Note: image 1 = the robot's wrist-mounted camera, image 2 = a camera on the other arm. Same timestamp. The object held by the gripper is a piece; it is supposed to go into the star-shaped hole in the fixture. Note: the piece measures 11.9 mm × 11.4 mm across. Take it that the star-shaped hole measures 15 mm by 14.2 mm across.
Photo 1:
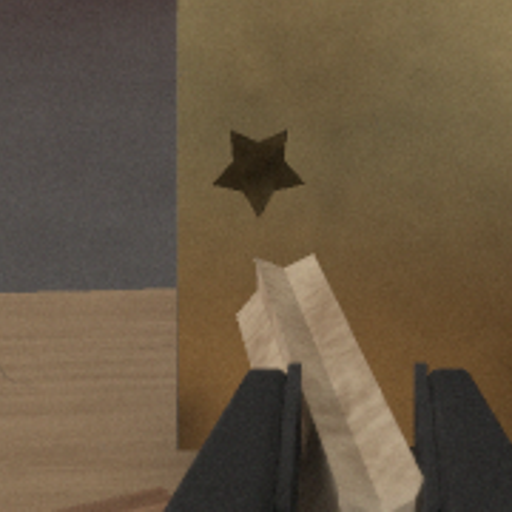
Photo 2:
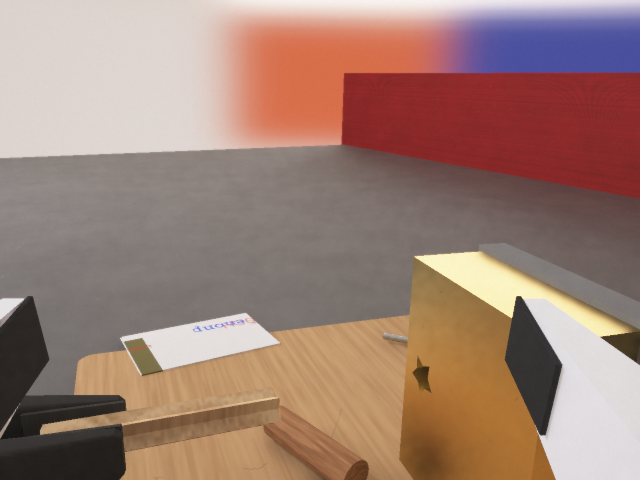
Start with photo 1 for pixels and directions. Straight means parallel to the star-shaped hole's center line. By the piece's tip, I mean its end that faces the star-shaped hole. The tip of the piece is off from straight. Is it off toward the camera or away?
away
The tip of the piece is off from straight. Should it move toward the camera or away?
toward
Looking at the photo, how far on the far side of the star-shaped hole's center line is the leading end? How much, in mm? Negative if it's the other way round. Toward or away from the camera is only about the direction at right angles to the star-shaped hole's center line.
0.3
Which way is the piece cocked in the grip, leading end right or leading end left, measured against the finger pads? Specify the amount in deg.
left, 9 degrees
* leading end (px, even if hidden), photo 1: x=283, y=294
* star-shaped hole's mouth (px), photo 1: x=258, y=169
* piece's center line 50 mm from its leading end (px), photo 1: x=346, y=455
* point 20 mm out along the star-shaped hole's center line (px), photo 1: x=256, y=207
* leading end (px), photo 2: x=276, y=405
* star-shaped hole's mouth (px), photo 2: x=422, y=376
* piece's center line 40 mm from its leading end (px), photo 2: x=150, y=428
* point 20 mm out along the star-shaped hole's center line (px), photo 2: x=371, y=383
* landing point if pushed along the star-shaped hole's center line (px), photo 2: x=427, y=383
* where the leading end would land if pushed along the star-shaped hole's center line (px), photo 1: x=284, y=171
